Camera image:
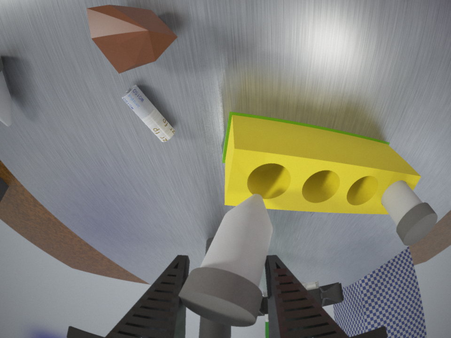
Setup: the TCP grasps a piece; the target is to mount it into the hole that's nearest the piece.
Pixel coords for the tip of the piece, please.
(257, 198)
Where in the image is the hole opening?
(269, 182)
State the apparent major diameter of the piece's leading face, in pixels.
11 px
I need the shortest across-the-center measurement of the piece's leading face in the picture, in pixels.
8 px
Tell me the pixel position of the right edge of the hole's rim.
(290, 177)
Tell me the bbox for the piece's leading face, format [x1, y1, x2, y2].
[251, 193, 262, 202]
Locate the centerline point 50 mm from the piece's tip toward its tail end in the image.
(233, 266)
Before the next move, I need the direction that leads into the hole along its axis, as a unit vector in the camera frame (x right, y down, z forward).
[0.00, -0.55, 0.84]
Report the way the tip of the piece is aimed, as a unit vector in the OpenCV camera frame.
[0.31, -0.52, 0.80]
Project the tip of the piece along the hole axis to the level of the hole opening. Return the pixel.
(255, 191)
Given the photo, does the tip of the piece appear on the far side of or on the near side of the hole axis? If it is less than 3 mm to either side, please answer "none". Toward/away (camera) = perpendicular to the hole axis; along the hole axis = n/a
Far side
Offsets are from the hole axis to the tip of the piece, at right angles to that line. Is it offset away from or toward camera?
Away
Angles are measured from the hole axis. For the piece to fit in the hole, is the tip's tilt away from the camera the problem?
Yes
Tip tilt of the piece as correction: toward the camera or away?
As correction, the tip should be tilted 4.7° toward the camera.
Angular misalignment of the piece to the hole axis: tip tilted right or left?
Right
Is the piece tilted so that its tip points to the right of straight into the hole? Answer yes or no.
yes
